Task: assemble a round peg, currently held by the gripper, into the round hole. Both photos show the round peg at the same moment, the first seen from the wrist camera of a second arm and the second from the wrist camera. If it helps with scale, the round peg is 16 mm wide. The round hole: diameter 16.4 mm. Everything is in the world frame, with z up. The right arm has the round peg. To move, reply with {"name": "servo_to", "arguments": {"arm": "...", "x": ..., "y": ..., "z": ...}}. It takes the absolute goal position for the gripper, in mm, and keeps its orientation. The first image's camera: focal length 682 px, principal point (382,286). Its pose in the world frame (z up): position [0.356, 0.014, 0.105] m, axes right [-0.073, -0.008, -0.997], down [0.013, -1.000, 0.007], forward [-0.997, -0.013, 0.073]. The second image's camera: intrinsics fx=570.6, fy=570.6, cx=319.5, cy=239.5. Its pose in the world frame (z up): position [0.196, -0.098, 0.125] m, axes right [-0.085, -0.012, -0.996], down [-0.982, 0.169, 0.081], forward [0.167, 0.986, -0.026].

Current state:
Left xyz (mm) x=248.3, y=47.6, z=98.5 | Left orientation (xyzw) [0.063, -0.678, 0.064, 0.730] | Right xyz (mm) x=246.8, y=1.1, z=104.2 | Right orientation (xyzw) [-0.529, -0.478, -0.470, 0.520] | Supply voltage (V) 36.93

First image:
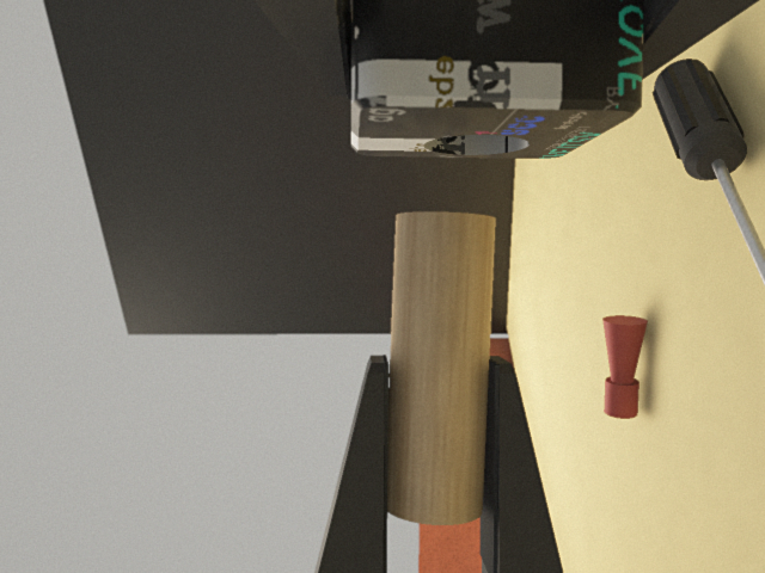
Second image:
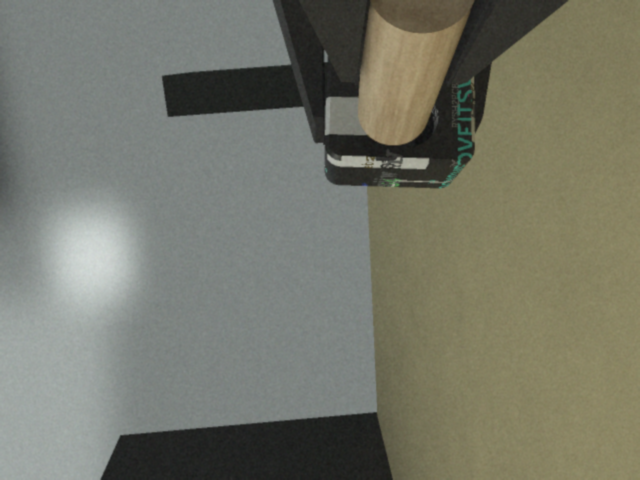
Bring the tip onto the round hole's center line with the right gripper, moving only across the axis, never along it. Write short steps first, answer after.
Now at x=246.8, y=1.1, z=104.2
Move by x=3.0, y=-0.1, z=-4.6
x: 246.8 + 3.0 = 249.8
y: 1.1 - 0.1 = 1.0
z: 104.2 - 4.6 = 99.6
Answer: {"name": "servo_to", "arguments": {"arm": "right", "x": 249.8, "y": 1.0, "z": 99.6}}
